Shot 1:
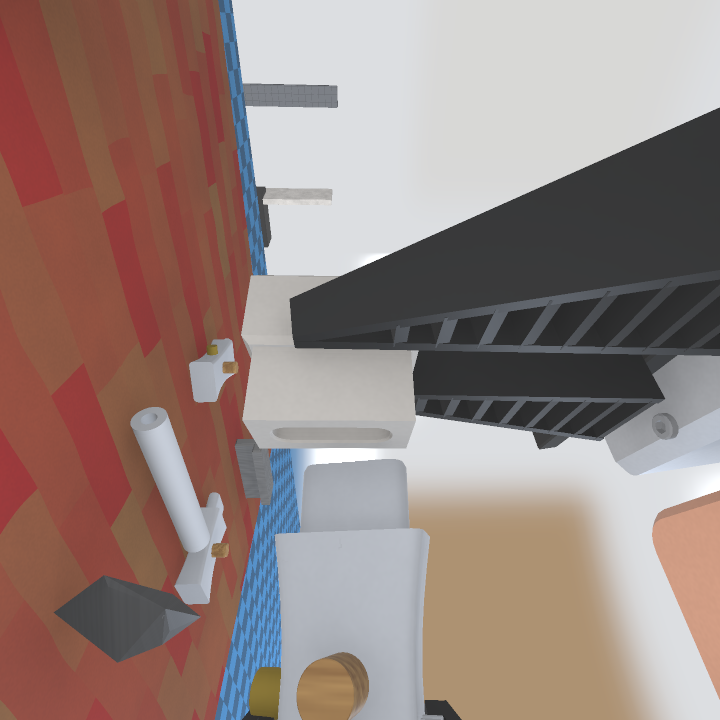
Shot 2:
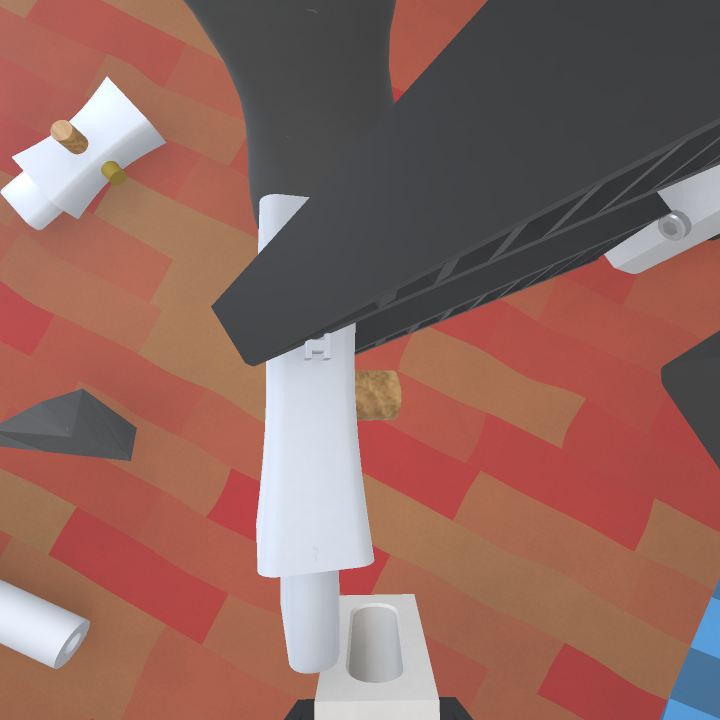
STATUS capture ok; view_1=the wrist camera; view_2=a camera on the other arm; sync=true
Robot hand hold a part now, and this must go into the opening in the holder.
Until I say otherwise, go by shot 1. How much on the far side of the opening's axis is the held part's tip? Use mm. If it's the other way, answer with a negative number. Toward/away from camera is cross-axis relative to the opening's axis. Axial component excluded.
7.6
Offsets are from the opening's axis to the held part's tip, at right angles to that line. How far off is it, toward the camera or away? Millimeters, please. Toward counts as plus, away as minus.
-7.6 mm
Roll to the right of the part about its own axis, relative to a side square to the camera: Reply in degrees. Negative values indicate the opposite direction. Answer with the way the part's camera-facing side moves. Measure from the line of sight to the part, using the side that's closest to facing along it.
-15
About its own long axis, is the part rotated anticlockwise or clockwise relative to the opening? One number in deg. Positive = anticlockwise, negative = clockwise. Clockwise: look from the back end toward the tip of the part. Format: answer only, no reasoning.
15
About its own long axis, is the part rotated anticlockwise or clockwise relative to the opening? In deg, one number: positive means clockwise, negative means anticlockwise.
-15
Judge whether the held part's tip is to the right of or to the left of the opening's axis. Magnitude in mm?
Right, 3.5 mm
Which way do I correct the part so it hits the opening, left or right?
left
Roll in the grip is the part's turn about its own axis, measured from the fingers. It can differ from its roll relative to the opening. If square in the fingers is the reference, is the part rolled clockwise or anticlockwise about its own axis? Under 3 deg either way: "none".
Anticlockwise
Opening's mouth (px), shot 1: (331, 435)
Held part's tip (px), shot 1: (354, 465)
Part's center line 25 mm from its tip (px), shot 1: (353, 661)
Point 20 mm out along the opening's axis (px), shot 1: (325, 596)
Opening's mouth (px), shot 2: (375, 636)
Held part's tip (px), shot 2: (307, 632)
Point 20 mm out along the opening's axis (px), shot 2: (371, 466)
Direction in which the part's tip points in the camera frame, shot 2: [0.02, 0.99, -0.11]
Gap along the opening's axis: 2.2 mm
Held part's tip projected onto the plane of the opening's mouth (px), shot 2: (307, 653)
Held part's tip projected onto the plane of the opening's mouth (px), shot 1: (354, 452)
